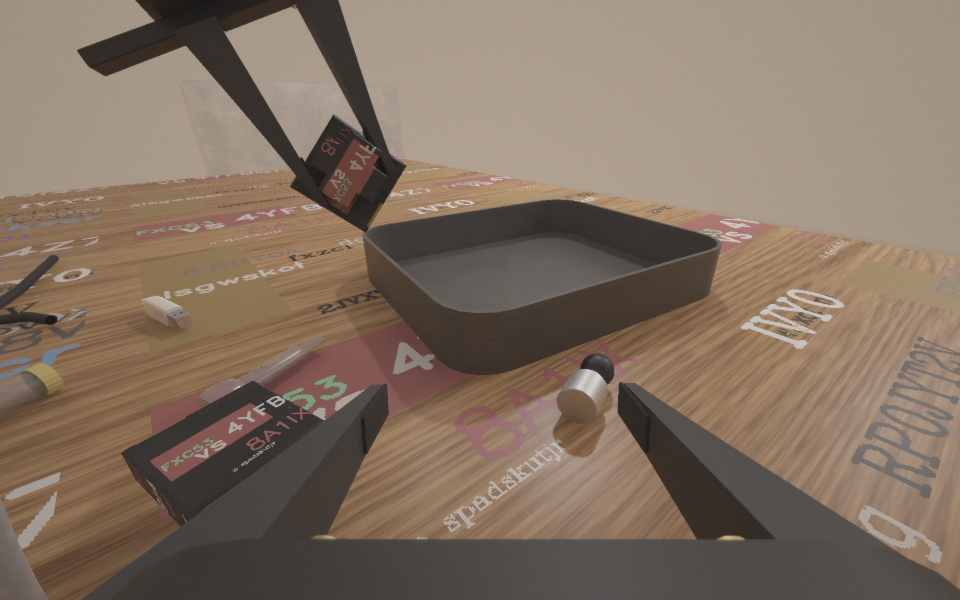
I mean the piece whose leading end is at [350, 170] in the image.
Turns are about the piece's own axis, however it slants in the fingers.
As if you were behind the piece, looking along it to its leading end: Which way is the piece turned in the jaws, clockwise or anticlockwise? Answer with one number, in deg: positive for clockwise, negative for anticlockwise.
30
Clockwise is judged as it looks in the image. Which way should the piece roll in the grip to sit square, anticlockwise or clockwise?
clockwise
